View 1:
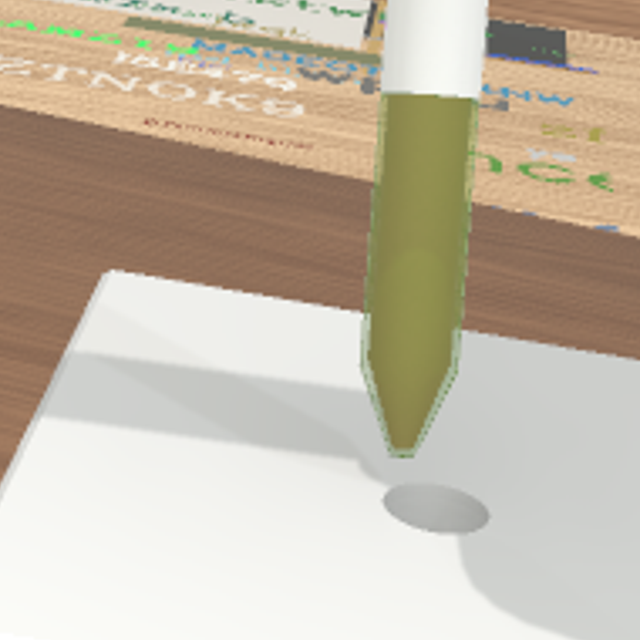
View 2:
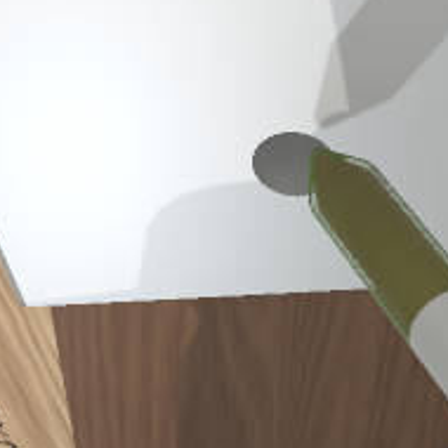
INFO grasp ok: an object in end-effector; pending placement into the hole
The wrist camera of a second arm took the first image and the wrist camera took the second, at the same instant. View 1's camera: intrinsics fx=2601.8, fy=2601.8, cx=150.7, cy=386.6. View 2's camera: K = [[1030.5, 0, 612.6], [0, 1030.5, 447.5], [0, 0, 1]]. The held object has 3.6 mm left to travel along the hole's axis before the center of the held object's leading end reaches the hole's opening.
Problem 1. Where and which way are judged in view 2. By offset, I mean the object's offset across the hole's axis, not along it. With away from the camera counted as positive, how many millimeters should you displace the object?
4.5 mm
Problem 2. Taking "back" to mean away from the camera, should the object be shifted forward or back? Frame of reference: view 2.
back
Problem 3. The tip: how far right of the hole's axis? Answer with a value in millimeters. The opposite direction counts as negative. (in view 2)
3.1
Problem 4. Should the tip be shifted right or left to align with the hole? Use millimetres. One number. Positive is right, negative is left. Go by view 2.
-3.1
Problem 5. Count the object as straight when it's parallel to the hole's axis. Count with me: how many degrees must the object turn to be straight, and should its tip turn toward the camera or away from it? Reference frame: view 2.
6 degrees, toward the camera.
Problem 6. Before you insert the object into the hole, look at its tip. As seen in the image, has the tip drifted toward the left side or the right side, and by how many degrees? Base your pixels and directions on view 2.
The left side, 20 degrees
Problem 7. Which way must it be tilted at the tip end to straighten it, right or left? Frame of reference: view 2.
right
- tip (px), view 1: (401, 456)
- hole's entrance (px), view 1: (436, 508)
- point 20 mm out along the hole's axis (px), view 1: (468, 333)
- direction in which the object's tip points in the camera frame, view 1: [-0.07, 1.00, 0.07]
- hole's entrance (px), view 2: (294, 165)
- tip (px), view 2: (317, 155)
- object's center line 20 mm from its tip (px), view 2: (383, 239)
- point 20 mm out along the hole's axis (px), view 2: (302, 267)
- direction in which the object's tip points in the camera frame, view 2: [-0.55, -0.67, 0.50]
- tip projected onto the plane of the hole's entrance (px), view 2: (315, 138)
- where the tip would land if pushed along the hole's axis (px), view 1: (396, 487)
